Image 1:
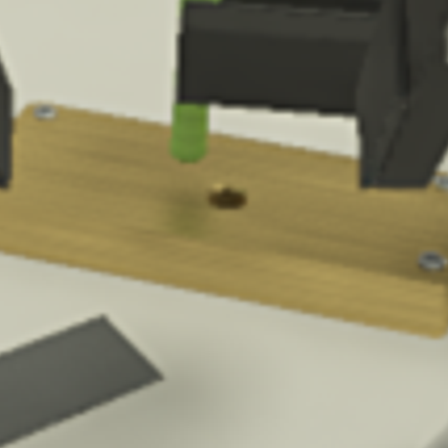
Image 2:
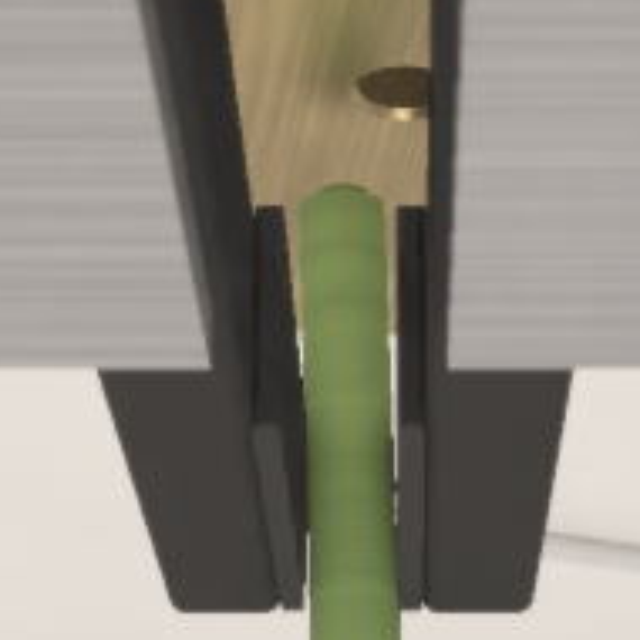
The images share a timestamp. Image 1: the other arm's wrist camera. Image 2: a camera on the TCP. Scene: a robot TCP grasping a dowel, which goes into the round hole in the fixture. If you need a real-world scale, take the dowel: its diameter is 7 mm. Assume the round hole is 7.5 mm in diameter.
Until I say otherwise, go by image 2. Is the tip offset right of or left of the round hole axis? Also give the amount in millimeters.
Left, 5.2 mm
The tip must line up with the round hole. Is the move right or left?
Right
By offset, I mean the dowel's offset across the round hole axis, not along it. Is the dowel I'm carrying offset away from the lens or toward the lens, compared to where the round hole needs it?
It's offset away from the lens.
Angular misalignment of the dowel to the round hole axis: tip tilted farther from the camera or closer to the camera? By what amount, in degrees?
Farther, 1°
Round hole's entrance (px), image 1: (227, 197)
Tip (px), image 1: (187, 156)
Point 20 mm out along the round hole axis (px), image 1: (234, 105)
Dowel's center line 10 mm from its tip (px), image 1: (190, 112)
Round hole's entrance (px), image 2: (404, 93)
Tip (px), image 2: (341, 197)
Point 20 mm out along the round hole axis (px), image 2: (407, 327)
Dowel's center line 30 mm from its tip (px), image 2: (352, 543)
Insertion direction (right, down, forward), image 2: [-0.01, -0.96, 0.29]
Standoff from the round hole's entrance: 4.9 mm
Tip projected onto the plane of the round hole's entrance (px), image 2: (341, 143)
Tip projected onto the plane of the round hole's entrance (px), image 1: (186, 178)
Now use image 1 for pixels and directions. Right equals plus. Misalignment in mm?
-8.0 mm
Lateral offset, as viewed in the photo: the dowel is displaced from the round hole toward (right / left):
Left
